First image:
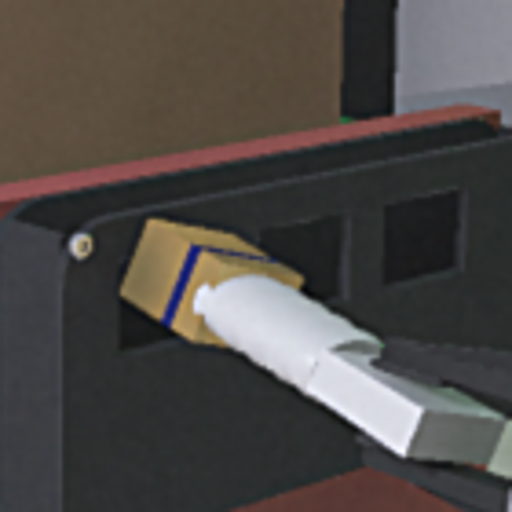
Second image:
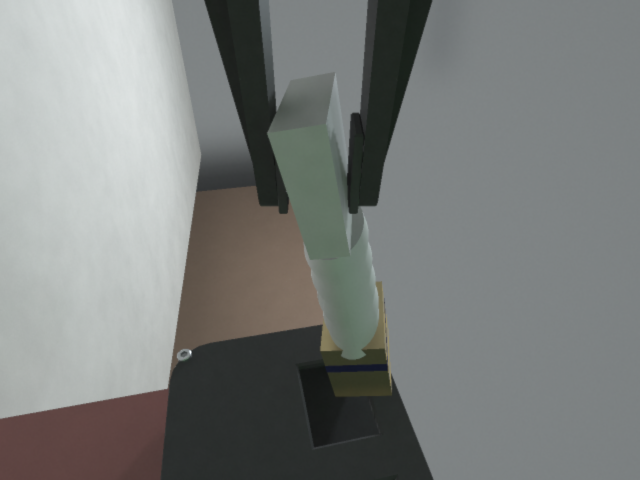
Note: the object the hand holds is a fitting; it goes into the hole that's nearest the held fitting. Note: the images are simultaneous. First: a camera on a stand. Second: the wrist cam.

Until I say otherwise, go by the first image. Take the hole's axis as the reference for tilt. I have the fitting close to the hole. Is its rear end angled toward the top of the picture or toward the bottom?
Bottom

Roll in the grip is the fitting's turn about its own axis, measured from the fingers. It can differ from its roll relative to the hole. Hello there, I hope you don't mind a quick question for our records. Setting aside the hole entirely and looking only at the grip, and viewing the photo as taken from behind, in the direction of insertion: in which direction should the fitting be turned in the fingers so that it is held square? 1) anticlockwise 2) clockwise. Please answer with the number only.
1

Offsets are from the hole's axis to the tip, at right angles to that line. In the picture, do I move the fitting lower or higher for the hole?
Move it lower in the picture.

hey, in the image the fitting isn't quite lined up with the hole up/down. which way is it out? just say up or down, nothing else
up

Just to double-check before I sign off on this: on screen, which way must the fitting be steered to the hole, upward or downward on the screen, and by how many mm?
Downward, 9.0 mm

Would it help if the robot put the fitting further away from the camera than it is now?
Yes

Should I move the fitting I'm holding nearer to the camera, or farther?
I should move it farther.

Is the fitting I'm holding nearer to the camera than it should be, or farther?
It's nearer than it should be.

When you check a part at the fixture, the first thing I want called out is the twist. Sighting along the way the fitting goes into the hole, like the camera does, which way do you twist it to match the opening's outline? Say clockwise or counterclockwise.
counterclockwise

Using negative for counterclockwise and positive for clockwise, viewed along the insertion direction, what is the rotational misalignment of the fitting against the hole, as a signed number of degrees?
+17°
